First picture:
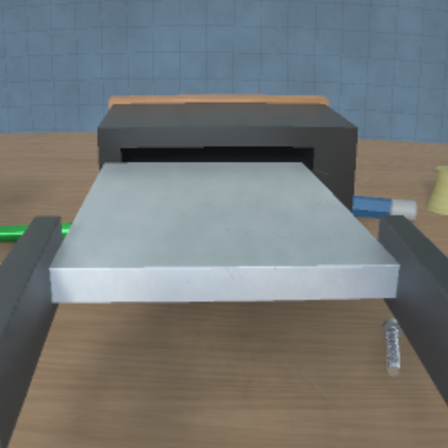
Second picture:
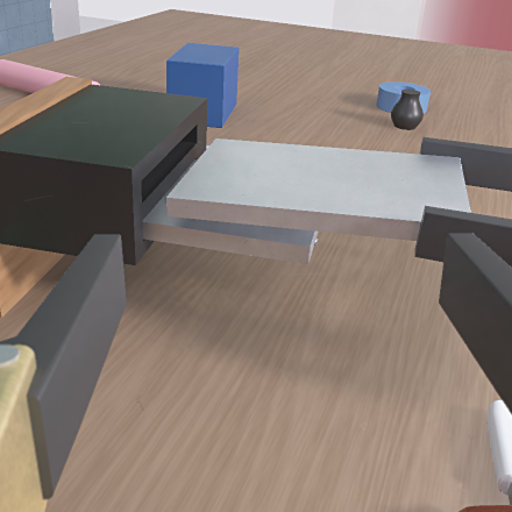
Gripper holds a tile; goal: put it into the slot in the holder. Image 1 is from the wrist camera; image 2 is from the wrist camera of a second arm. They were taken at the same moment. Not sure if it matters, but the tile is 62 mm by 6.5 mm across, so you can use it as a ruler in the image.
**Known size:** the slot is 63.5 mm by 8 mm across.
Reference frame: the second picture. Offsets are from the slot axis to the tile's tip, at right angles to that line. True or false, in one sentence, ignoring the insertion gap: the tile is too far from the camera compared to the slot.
False, it is not too far from the camera.
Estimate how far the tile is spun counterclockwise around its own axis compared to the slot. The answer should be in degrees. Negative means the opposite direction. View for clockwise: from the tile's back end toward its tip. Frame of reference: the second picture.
0
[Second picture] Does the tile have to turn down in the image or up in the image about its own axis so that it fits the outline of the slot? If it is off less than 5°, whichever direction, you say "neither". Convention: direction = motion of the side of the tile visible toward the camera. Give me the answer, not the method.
neither
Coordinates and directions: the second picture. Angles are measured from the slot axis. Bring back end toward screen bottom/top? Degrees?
Toward screen bottom, 3°
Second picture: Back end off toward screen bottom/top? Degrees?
Toward screen top, 3°
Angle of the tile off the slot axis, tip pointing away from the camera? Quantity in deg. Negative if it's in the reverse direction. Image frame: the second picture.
1
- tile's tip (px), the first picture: (203, 172)
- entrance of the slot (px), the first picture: (218, 158)
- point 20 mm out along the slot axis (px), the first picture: (222, 174)
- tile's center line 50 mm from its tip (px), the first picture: (213, 215)
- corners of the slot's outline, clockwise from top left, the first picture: (120, 148), (314, 147), (313, 170), (121, 171)
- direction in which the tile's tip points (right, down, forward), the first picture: [-0.03, -0.33, 0.94]
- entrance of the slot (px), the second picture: (172, 159)
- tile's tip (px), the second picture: (193, 173)
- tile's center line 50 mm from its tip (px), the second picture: (332, 185)
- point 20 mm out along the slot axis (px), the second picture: (225, 166)
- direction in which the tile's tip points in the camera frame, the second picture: [-0.98, -0.11, 0.17]
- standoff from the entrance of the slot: 9.6 mm
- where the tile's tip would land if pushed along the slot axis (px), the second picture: (168, 169)
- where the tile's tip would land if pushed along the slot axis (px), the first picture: (202, 164)
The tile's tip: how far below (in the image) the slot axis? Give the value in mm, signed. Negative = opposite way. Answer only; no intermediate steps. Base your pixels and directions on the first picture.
2.0
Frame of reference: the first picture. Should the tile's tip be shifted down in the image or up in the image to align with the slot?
up
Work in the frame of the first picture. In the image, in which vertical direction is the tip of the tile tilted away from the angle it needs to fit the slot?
Down
